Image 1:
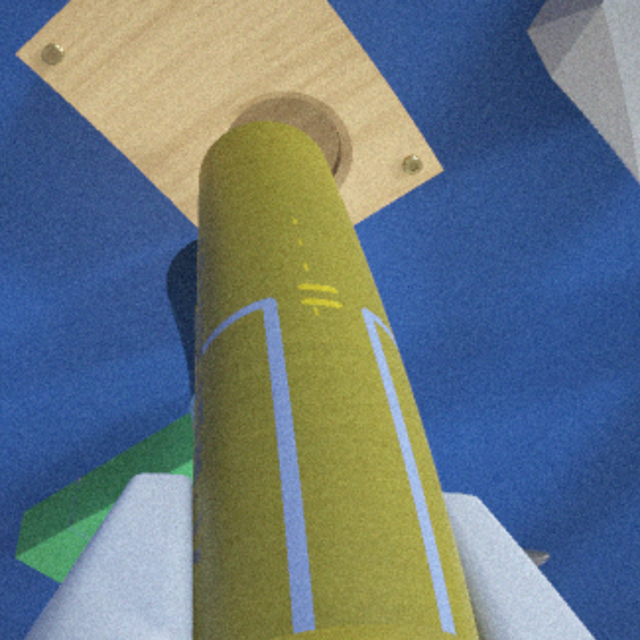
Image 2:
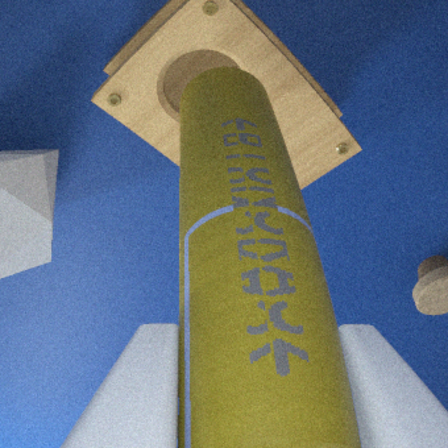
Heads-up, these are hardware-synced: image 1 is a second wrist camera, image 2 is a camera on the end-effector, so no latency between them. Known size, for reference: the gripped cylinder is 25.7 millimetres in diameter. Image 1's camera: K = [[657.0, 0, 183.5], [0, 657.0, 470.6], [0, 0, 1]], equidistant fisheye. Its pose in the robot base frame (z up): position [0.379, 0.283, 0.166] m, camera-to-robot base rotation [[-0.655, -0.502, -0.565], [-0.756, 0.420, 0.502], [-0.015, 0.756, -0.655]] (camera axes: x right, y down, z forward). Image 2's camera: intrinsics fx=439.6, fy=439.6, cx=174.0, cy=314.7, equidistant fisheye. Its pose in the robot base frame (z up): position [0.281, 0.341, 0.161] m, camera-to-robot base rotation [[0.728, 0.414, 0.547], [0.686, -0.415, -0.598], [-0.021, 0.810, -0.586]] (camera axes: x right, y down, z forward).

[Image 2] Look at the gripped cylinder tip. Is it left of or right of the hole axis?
Right
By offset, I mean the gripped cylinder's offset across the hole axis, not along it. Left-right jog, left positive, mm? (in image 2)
5.3 mm
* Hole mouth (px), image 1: [283, 156]
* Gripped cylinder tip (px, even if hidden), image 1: [263, 177]
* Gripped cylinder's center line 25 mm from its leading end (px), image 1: [274, 236]
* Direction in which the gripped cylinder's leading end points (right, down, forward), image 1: [0.02, -0.76, 0.66]
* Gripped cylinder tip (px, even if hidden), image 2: [224, 104]
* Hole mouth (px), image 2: [204, 89]
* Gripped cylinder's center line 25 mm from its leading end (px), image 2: [232, 148]
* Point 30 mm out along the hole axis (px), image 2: [208, 136]
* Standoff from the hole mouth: 11.8 mm
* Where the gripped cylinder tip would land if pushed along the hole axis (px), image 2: [221, 87]
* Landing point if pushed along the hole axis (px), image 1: [259, 156]
